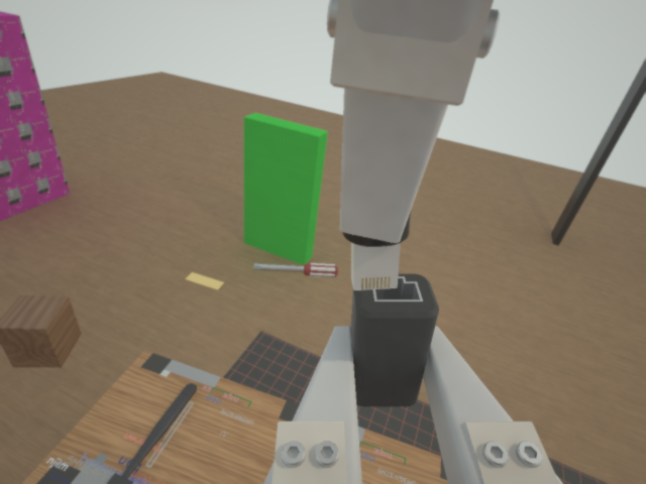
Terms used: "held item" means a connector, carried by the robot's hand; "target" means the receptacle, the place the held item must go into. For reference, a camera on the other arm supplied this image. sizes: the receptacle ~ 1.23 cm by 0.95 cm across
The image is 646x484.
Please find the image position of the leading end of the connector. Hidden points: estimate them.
(373, 282)

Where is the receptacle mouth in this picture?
(396, 291)

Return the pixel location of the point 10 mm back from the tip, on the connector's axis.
(374, 251)

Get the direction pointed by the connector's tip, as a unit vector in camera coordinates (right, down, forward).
[0.03, 0.88, 0.47]

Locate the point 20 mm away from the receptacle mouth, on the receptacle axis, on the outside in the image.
(404, 234)

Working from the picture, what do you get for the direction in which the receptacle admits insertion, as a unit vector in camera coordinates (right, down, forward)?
[0.00, 0.82, 0.57]

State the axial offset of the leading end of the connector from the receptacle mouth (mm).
6.7 mm

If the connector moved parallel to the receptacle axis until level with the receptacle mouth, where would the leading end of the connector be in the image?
(371, 300)

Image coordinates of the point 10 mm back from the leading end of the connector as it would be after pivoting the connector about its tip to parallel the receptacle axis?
(376, 253)

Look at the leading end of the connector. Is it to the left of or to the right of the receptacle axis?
Left

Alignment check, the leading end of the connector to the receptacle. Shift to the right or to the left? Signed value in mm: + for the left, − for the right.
-6.7

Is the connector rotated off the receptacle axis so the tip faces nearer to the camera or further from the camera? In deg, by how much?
Nearer, 6°

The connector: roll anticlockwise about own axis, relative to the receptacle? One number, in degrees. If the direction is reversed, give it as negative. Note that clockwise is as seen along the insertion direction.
3

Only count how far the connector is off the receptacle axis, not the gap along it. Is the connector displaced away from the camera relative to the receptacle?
No

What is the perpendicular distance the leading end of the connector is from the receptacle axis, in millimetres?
8.7 mm
